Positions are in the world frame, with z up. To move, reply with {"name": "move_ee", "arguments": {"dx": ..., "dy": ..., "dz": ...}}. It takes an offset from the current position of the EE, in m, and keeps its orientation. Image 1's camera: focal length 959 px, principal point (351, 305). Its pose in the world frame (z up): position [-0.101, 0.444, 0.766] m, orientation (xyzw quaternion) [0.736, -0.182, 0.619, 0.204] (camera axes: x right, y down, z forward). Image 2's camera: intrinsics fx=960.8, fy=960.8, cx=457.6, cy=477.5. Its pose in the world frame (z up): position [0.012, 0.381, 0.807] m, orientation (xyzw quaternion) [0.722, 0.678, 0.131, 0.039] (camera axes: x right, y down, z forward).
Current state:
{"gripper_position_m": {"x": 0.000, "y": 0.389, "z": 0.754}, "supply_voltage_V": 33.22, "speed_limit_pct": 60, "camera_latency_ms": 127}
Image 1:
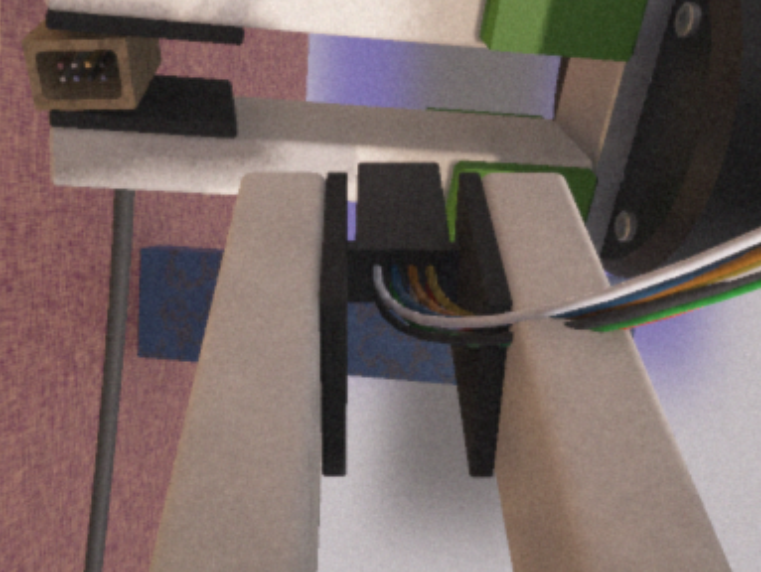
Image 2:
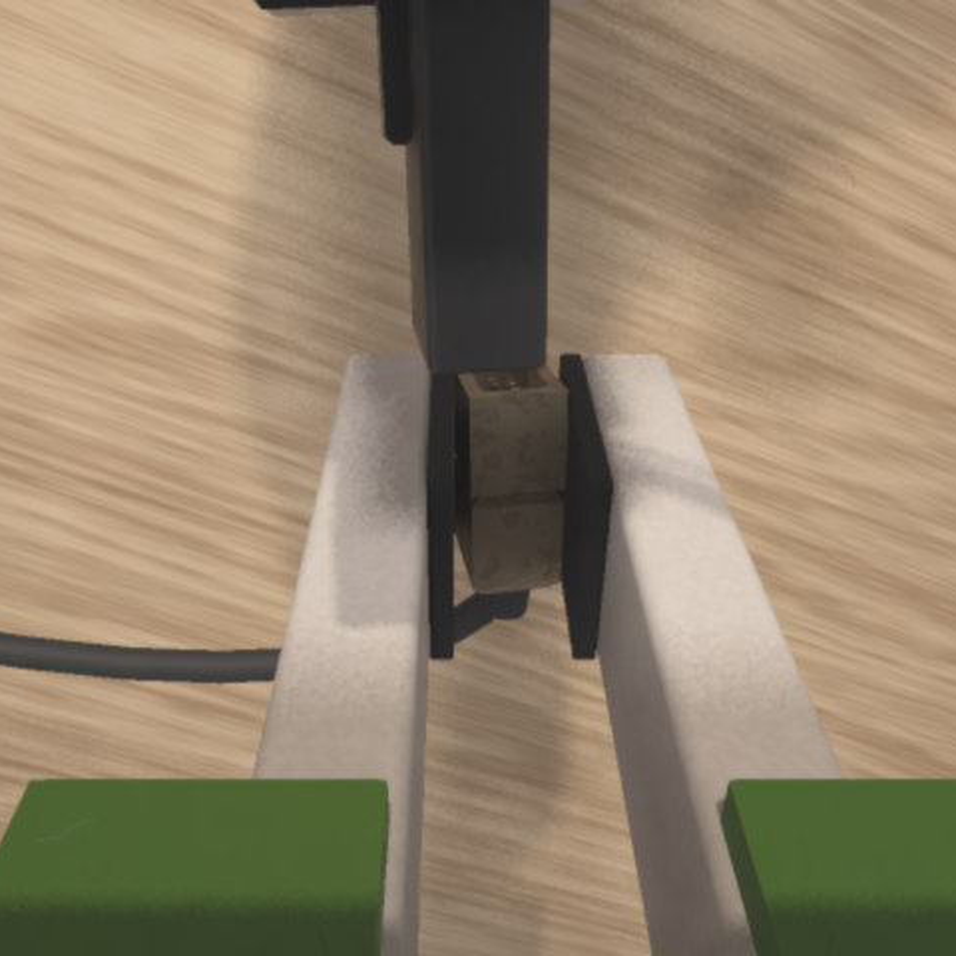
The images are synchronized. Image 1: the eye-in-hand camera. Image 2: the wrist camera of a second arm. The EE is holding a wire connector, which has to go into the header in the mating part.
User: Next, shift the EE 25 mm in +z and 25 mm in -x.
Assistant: {"name": "move_ee", "arguments": {"dx": -0.025, "dy": 0.000, "dz": 0.025}}
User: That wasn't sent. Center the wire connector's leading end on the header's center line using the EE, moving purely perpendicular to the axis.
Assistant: {"name": "move_ee", "arguments": {"dx": -0.007, "dy": 0.010, "dz": -0.045}}
